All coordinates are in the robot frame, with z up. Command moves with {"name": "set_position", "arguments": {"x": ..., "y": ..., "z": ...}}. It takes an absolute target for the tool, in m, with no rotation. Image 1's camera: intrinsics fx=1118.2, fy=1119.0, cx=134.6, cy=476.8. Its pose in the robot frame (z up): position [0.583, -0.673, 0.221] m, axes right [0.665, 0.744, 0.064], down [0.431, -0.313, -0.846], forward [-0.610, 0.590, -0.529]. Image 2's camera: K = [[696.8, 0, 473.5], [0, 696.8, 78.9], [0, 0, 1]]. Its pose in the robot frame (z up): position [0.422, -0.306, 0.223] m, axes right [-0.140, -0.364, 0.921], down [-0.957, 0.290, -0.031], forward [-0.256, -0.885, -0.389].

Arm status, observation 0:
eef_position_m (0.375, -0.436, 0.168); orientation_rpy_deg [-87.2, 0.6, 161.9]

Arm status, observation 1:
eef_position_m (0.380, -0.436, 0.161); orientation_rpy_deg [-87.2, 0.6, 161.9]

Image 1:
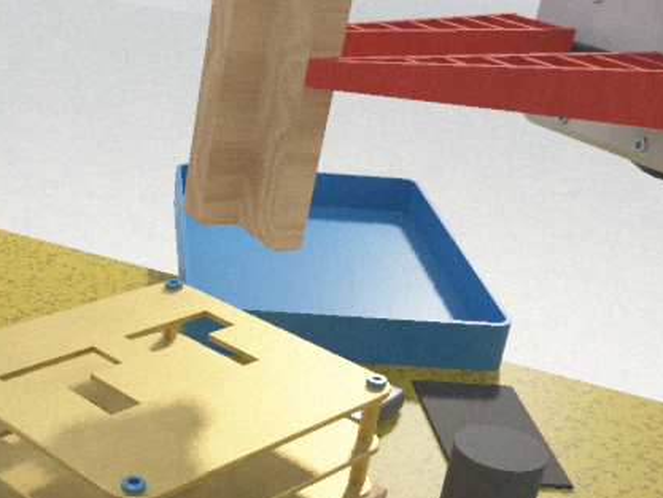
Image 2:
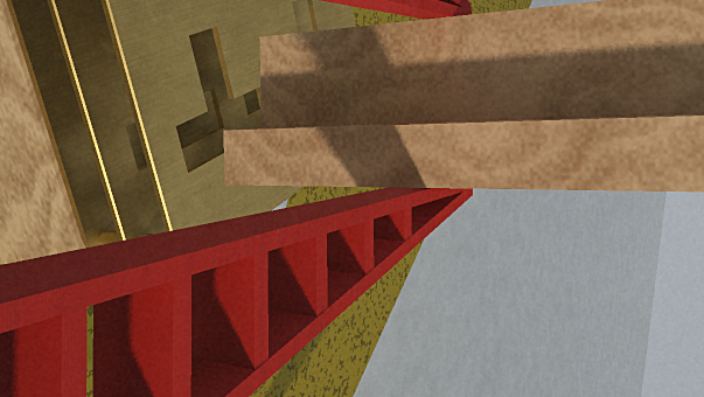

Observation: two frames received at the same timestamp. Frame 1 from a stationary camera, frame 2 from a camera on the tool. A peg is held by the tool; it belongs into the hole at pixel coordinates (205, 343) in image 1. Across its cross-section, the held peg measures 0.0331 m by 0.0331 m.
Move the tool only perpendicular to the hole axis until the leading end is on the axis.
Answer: {"name": "set_position", "arguments": {"x": 0.380, "y": -0.453, "z": 0.161}}
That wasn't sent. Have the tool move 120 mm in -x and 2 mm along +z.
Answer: {"name": "set_position", "arguments": {"x": 0.260, "y": -0.436, "z": 0.163}}
